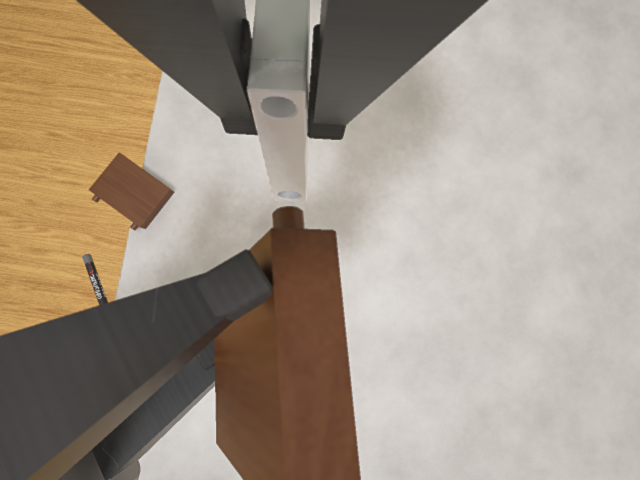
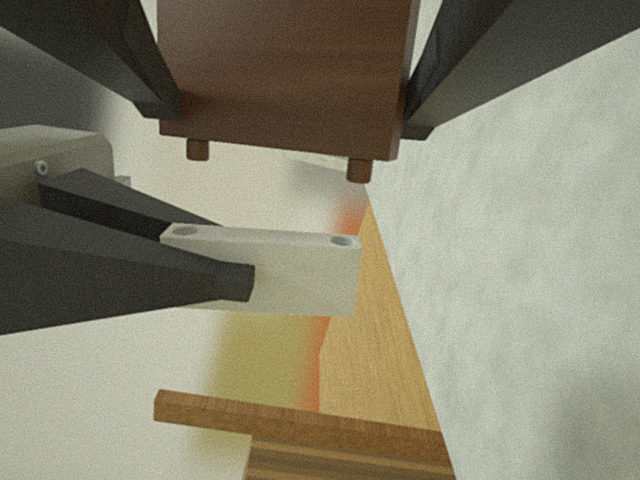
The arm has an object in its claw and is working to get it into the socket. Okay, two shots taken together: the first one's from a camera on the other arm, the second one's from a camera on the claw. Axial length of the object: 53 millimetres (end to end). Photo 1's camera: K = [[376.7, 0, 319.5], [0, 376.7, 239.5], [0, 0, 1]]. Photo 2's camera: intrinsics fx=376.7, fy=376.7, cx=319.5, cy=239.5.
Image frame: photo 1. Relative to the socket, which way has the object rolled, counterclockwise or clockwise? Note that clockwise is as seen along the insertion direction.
clockwise
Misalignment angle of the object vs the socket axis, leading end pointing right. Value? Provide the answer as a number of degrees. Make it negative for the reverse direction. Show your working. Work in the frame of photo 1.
Leading end at (257, 240)
50 mm back along its center line: (267, 455)
If it were straight, that would be at (240, 457)
The difference has a component of 26.5 px right
At about 4.53 px/mm, that's 26.5 / 4.53 = 5.8 mm
Its tail end leans asin(5.8 / 50) = 7° that way, so its leading end points left
=> -7
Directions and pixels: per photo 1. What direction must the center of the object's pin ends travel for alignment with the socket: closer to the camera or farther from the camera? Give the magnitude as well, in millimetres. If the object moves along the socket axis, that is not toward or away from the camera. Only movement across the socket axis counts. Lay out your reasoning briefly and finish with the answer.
Photo 1: leading end at (257, 240), socket at (285, 162)
Photo 2: leading end at (272, 170), socket at (264, 235)
Let g be the gap along the axis, d the offset away from photo 1's camera, and s the offset to the right in photo 1
s ≈ -5.8 mm
In photo 1 it looks 20.2 mm out along the axis: 0.89 g + 0.45 d + 0.01 s = 20.2
In photo 2 it looks 1.5 mm across the axis (right is positive): 0.98 d + 0.21 s = 1.5
Solving: g = 21.4 mm, d = 2.8 mm
=> closer, 2.8 mm
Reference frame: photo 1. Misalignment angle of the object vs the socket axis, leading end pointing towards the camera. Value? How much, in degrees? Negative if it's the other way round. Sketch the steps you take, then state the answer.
Leading end at (257, 240)
50 mm back along its center line: (267, 455)
If it were straight, that would be at (240, 457)
The difference has a component of 0.2 px farther from the camera
At about 1.31 px/mm, that's 0.2 / 1.31 = 0.2 mm
Its tail end leans asin(0.2 / 50) = 0° that way
=> 0
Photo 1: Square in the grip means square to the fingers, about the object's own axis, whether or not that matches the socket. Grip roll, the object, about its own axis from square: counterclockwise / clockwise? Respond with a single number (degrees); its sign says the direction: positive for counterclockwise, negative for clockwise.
-22
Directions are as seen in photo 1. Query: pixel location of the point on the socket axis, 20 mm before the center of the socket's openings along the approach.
(280, 234)
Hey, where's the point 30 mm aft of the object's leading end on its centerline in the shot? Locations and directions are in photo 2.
(279, 47)
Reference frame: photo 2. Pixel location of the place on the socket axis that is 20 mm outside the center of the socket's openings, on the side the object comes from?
(266, 170)
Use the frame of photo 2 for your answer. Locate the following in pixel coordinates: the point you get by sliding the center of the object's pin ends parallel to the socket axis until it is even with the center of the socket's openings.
(269, 243)
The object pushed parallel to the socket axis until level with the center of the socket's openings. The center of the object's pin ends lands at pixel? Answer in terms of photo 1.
(263, 165)
